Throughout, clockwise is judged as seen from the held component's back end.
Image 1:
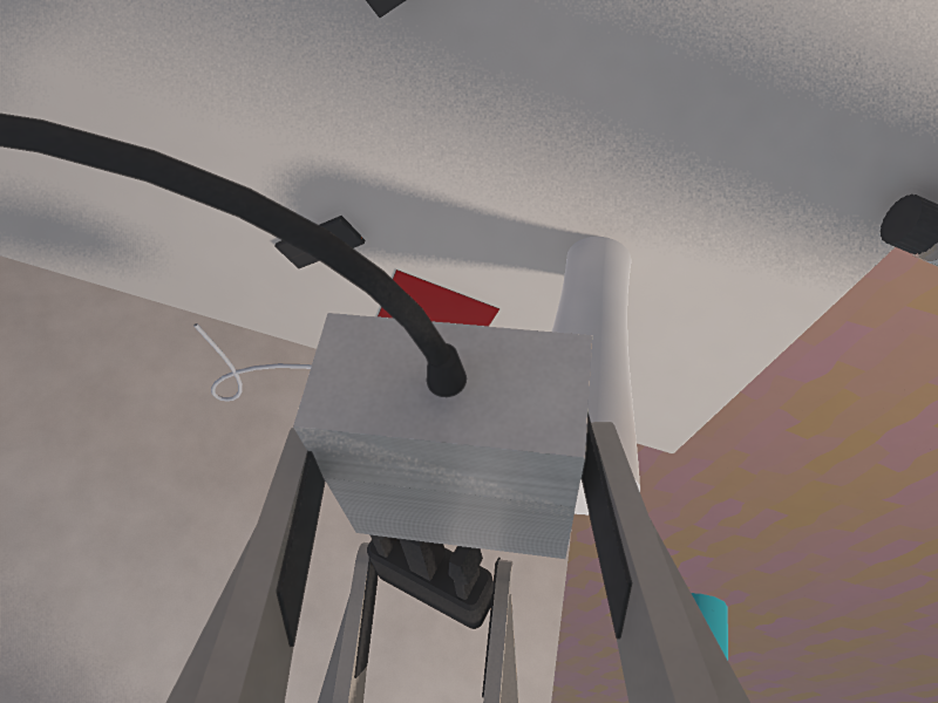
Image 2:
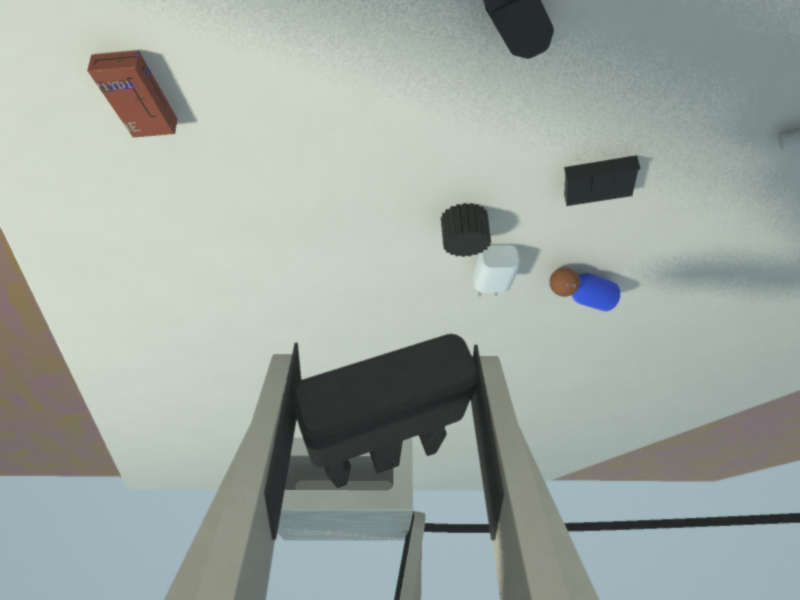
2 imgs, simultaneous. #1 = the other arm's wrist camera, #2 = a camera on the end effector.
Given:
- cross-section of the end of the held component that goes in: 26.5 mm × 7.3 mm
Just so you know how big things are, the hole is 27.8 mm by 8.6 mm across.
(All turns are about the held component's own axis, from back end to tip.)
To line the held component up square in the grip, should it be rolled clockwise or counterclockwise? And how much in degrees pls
Clockwise, 20°
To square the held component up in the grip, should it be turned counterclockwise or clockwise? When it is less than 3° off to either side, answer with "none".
Clockwise
